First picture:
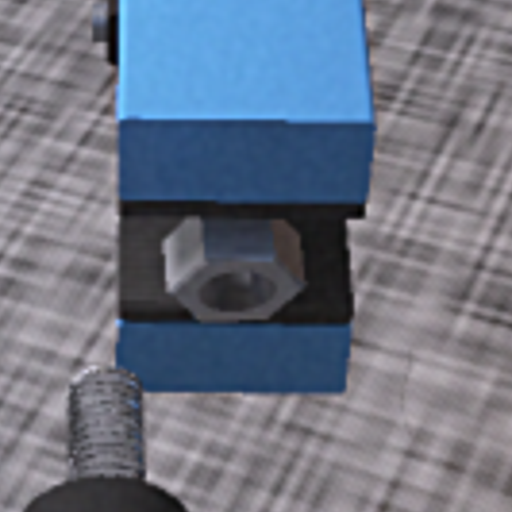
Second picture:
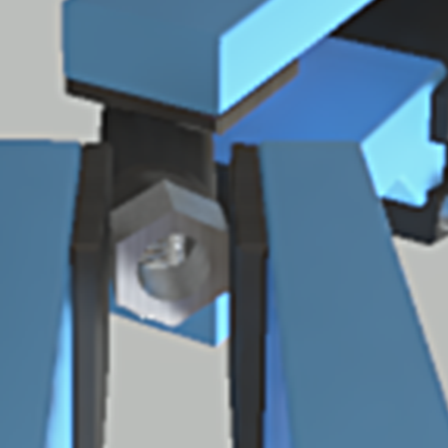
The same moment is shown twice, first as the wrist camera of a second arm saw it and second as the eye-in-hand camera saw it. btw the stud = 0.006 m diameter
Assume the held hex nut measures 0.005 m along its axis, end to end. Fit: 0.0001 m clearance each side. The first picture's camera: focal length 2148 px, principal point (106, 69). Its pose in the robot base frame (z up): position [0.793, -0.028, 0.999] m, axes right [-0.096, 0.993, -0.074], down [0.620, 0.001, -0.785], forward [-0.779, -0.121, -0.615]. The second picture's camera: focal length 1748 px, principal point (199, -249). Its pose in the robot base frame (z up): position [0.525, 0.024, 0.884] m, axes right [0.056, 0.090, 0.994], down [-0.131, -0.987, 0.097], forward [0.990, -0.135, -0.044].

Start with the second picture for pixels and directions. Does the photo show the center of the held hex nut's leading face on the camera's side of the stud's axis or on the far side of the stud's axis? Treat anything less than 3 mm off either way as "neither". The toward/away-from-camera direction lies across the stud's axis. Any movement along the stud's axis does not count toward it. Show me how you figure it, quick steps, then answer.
The second picture: leading end at (162, 236), stud at (152, 290)
The first picture: leading end at (236, 292), stud at (106, 388)
Let g be the gap along the axis, d the offset away from the second picture's camera, and s the offset to the right in the second picture
s ≈ 0.9 mm
In the second picture it looks -4.5 mm out along the axis: 0.5 g + 0.87 d = -4.5
In the first picture it looks 7.6 mm out along the axis: 0.78 g - 0.01 d + 0.63 s = 7.6
Solving: g = 8.9 mm, d = -10.3 mm
So: camera's side

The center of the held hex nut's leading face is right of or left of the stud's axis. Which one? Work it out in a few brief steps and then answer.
Leading end at (162, 236), stud at (152, 290)
Gap along the axis ≈ 9.0 mm
Pushed straight on, it lands at (163, 187)
Its miss has a component of 9.3 px right
Scale that way ≈ 10.82 px/mm
Offset = 9.3 / 10.82 = 0.9 mm
So: right

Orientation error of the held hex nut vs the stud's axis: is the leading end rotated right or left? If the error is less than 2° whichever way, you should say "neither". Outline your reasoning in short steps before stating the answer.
Leading end at (162, 236)
10 mm back along its center line: (184, 301)
If it were straight, that would be at (161, 297)
The difference has a component of 22.4 px right
At about 12.31 px/mm, that's 22.4 / 12.31 = 1.8 mm
Its back end leans asin(1.8 / 10) = 10° that way, so its leading end points left
So: left

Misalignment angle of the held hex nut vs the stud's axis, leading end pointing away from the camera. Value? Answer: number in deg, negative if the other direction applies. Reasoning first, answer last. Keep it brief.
Leading end at (162, 236)
10 mm back along its center line: (184, 301)
If it were straight, that would be at (161, 297)
The difference has a component of 5.1 px away from the camera
At about 11.21 px/mm, that's 5.1 / 11.21 = 0.5 mm
Its back end leans asin(0.5 / 10) = 3° that way, so its leading end points towards the camera
So: -3
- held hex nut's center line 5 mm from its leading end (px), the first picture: (231, 239)
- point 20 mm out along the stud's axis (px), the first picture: (106, 201)
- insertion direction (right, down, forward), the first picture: [0.00, 0.68, -0.74]
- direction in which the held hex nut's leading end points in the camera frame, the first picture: [0.05, 0.80, -0.60]
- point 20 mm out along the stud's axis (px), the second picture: (148, 419)
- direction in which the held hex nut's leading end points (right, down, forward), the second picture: [-0.19, -0.27, 0.94]
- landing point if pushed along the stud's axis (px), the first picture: (242, 380)

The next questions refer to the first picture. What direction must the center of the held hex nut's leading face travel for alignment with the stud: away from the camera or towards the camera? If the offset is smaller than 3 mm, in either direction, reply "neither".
neither
